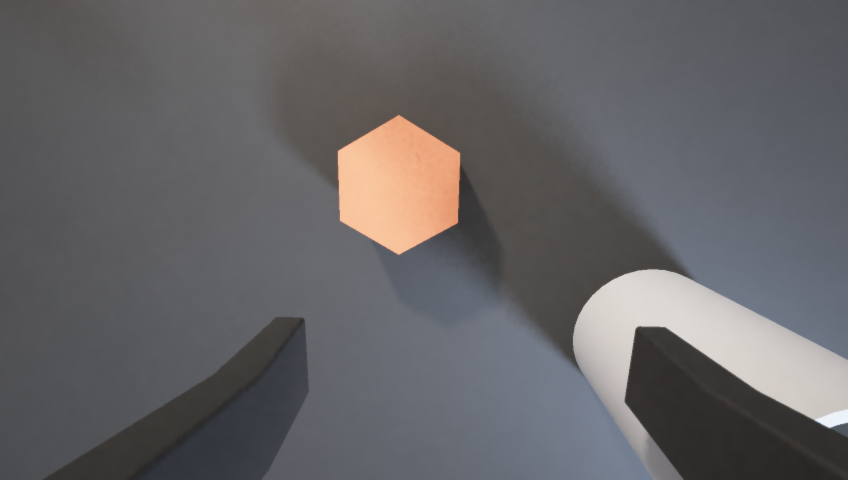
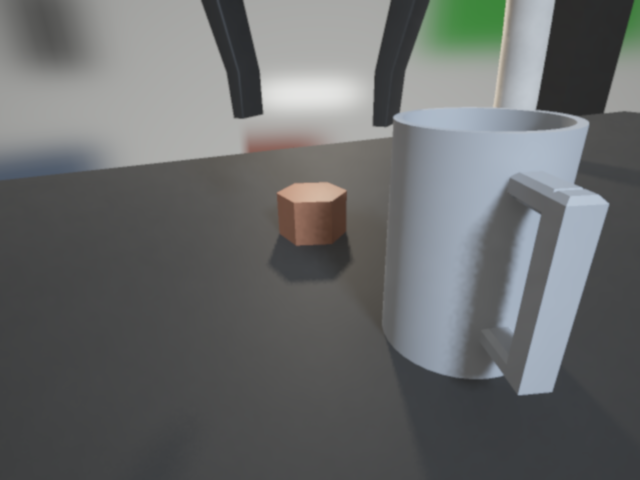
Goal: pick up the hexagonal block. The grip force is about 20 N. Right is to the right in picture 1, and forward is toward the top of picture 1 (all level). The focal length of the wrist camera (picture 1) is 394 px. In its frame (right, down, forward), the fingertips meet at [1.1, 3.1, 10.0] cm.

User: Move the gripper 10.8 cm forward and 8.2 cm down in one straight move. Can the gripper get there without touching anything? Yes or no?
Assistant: Yes

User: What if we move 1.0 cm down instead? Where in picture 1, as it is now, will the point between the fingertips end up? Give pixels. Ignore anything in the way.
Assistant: [464, 342]

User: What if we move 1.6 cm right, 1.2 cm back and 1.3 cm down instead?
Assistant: [517, 374]

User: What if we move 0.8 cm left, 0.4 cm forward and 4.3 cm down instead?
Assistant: [435, 286]
